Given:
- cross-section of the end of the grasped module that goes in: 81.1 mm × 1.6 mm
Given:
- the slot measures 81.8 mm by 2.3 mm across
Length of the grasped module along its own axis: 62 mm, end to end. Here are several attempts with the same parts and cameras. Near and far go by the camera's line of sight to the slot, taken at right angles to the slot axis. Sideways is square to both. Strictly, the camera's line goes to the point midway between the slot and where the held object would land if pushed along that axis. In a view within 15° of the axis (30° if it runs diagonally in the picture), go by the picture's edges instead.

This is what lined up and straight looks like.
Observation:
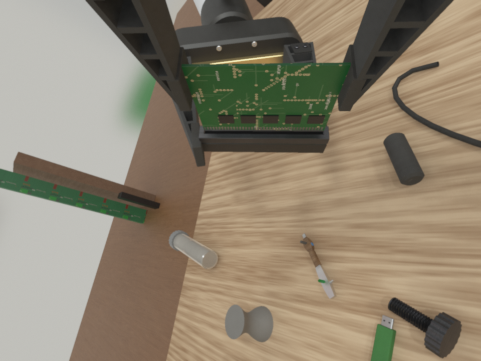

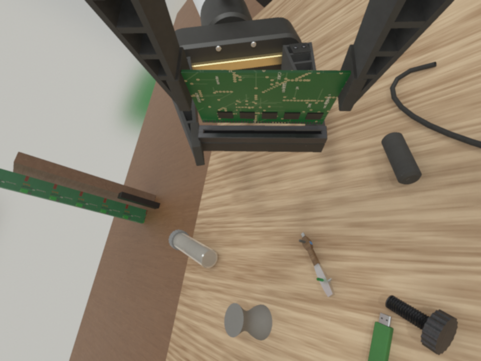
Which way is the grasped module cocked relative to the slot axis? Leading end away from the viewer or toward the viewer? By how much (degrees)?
Away, 8 deg

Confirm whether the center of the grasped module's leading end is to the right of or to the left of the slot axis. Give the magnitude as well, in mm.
Left, 0.1 mm

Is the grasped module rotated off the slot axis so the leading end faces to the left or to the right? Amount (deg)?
Left, 1 deg

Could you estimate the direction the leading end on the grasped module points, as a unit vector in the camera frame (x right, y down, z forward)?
[0.05, 0.20, 0.98]

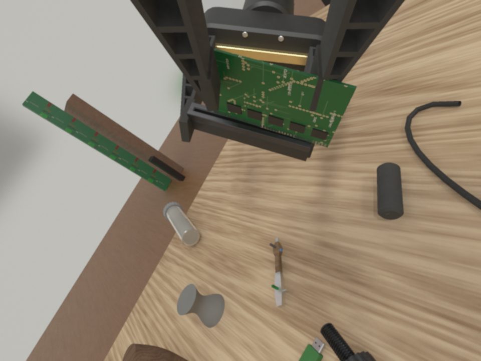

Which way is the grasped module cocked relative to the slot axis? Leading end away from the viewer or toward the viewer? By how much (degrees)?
0 deg

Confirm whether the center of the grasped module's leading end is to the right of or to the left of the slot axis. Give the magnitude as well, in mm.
Right, 13.8 mm

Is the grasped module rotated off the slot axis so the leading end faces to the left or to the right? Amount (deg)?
0 deg

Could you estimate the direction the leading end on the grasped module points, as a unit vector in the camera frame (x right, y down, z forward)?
[0.07, 0.33, 0.94]

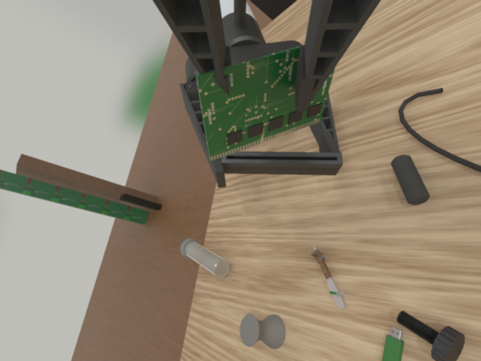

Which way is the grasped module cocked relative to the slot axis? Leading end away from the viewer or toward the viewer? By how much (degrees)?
Toward, 15 deg

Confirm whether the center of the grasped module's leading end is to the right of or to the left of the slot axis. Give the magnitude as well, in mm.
Left, 11.0 mm

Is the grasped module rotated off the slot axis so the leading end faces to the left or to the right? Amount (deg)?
Left, 1 deg

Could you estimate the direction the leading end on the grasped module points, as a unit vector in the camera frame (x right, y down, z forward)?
[0.02, 0.57, 0.82]

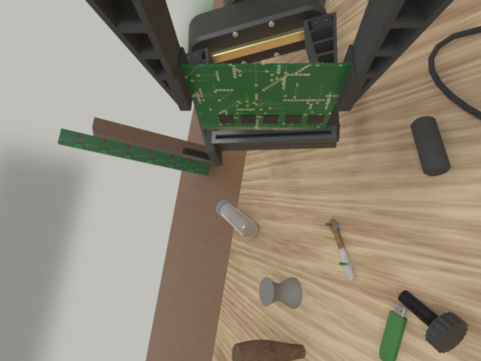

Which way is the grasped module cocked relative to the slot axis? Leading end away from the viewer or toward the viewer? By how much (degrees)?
Toward, 3 deg

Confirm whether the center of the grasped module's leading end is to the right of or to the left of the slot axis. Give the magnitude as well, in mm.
Left, 2.3 mm

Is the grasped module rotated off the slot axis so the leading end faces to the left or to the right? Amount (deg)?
Left, 16 deg

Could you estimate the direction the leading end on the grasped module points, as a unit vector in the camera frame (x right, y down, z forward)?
[0.06, 0.34, 0.94]

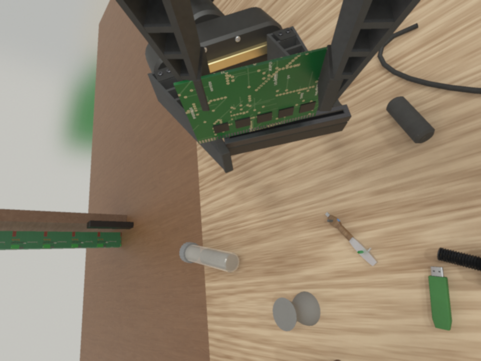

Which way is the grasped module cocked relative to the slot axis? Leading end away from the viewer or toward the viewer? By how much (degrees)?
Toward, 1 deg

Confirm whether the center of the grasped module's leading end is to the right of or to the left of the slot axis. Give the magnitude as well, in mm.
Left, 19.8 mm

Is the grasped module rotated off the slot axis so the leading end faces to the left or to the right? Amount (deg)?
Right, 2 deg

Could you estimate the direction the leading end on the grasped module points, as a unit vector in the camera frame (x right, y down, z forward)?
[0.06, 0.34, 0.94]

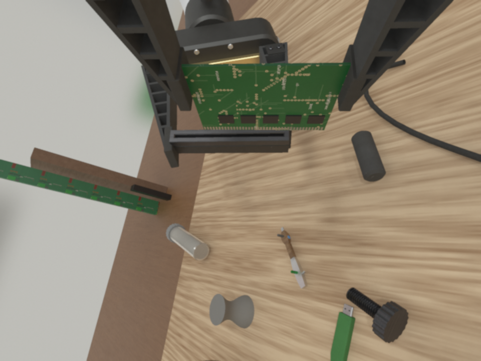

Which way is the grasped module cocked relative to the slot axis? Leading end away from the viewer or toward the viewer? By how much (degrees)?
Toward, 1 deg

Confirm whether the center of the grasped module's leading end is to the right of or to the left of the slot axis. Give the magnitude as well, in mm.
Right, 25.2 mm

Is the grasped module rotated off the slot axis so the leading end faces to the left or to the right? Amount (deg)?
Left, 3 deg

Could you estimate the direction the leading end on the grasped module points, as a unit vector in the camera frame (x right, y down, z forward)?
[0.06, 0.34, 0.94]

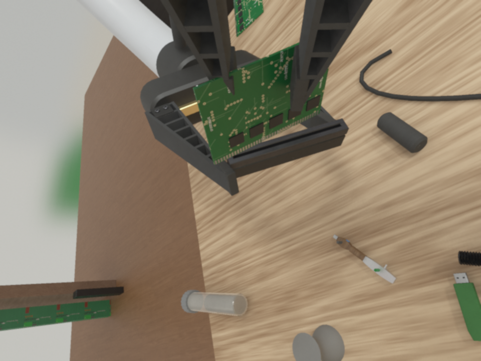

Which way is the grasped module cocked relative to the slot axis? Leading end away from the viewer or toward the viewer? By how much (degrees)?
Toward, 3 deg

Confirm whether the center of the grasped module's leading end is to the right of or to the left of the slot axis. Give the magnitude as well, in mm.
Left, 13.6 mm

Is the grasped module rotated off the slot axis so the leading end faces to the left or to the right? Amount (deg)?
Right, 4 deg

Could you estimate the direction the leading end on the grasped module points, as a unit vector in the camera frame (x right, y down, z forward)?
[0.08, 0.52, 0.85]
